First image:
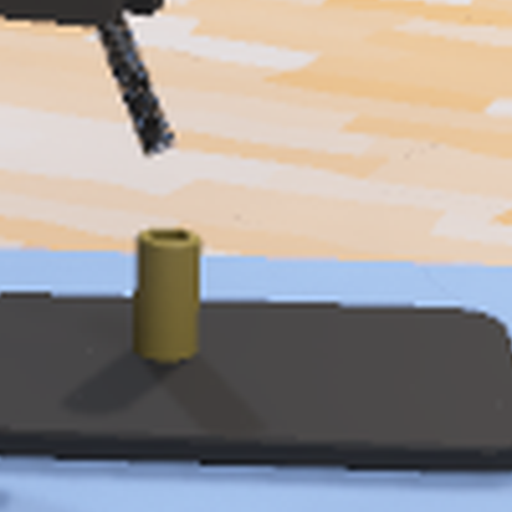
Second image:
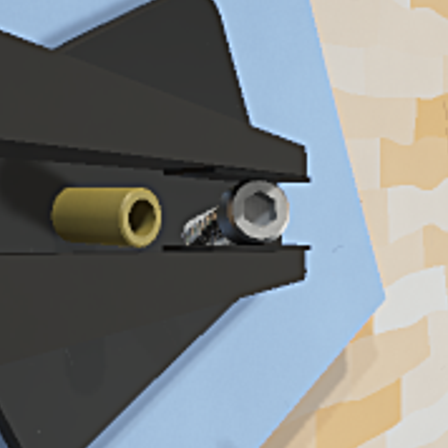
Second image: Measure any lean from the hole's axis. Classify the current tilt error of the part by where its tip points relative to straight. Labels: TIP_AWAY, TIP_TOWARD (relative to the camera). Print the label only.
TIP_AWAY
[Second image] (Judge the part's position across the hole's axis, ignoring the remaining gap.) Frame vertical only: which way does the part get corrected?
Toward the top
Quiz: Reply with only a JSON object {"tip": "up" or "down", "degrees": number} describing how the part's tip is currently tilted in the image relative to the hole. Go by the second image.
{"tip": "down", "degrees": 8}
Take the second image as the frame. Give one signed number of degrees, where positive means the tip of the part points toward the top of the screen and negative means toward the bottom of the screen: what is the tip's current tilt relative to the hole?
-8
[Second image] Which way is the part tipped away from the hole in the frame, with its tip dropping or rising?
dropping
